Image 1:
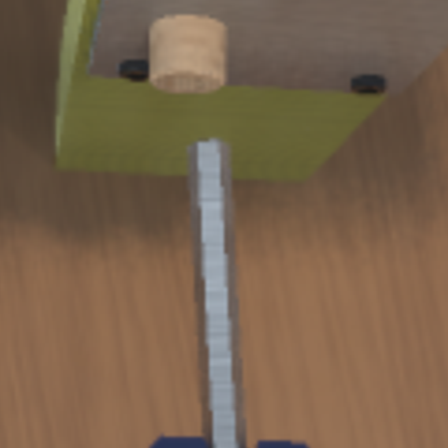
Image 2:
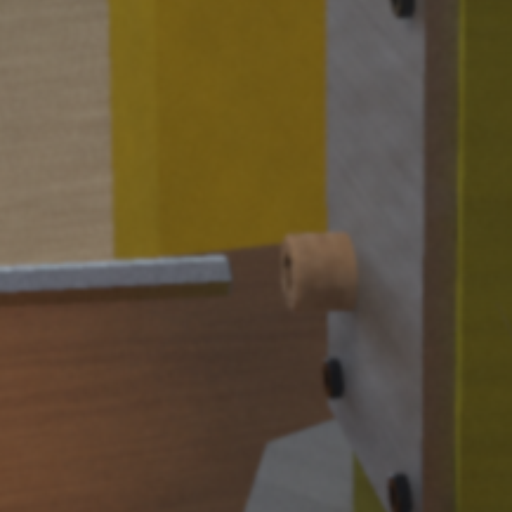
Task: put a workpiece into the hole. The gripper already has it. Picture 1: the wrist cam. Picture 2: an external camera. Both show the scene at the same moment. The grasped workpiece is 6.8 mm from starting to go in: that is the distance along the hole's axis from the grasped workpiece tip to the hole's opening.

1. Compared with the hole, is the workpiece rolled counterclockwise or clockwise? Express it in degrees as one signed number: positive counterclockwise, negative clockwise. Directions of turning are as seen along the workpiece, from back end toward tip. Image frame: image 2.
10

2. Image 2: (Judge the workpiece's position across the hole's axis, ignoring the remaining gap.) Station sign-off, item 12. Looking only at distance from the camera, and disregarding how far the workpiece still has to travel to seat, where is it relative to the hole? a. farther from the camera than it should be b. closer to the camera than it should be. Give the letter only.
b

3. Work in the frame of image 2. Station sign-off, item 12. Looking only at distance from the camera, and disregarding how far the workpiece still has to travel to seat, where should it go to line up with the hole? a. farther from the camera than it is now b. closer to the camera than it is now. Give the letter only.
a

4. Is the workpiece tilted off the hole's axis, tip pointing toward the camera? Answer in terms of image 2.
no

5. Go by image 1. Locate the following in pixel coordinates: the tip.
[208, 143]

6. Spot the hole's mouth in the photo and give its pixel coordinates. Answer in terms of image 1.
[187, 83]

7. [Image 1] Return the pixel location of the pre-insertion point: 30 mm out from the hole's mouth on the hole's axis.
[182, 363]

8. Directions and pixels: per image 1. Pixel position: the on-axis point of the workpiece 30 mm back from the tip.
[224, 429]

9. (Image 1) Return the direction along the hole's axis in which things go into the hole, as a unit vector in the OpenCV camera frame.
[0.00, -0.95, 0.31]

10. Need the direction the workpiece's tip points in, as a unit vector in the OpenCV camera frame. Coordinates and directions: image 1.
[-0.07, -0.95, 0.31]

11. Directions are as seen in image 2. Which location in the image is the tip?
[228, 275]

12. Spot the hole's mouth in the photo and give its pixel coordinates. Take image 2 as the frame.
[288, 274]

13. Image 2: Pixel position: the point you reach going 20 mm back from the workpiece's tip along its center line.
[40, 285]

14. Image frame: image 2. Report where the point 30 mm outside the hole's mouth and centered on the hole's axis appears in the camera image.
[5, 287]

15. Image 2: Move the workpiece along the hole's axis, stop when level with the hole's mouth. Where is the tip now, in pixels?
[292, 272]

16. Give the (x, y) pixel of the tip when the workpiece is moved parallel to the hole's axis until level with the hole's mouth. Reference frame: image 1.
[209, 82]

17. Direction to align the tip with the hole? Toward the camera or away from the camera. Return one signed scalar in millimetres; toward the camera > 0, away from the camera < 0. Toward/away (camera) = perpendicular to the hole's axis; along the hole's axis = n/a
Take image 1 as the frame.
-1

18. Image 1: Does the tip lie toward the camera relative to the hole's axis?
yes

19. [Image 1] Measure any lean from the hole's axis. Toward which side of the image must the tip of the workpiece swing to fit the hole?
Right

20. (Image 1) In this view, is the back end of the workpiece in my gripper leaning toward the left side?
No
